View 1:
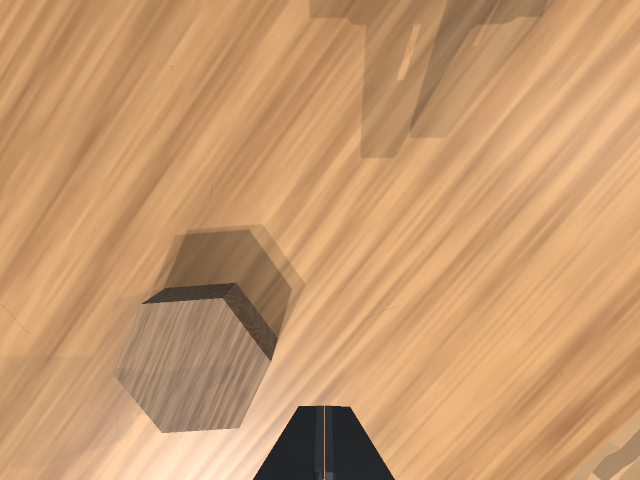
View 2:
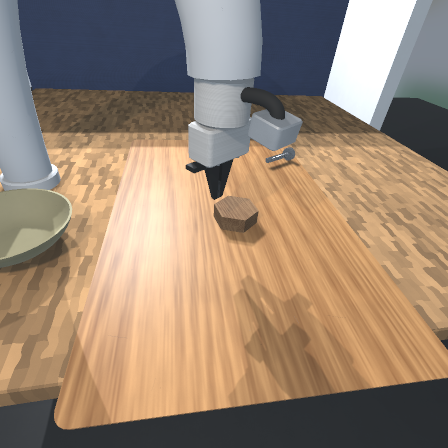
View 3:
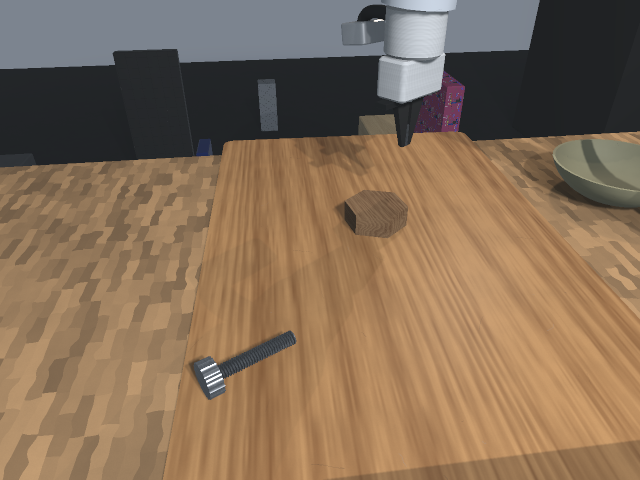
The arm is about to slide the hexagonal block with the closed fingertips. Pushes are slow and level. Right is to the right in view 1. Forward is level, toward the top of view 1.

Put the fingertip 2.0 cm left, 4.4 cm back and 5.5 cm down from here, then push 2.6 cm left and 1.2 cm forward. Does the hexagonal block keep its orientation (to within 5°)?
No.
